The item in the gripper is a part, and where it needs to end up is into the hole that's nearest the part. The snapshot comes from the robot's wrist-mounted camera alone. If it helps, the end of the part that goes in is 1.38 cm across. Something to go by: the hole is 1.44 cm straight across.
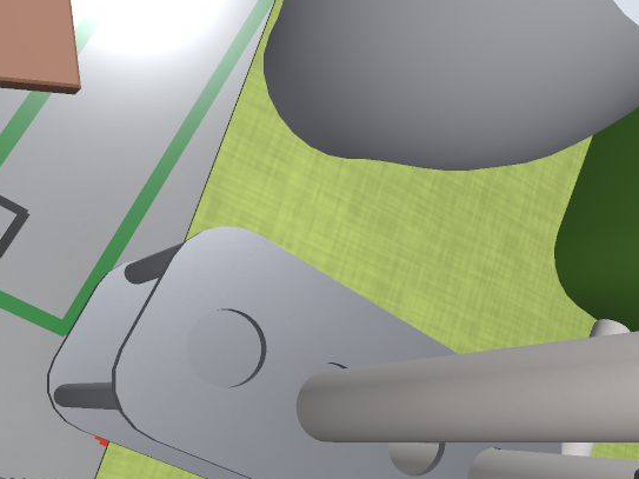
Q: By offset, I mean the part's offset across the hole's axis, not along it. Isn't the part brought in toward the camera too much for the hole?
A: Yes

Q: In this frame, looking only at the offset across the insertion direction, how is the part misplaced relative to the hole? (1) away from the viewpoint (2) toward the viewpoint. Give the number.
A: 2

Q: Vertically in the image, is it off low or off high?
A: Low

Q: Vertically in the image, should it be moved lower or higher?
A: Higher

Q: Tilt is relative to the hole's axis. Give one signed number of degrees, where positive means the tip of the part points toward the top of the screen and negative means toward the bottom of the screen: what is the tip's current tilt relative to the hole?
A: -2
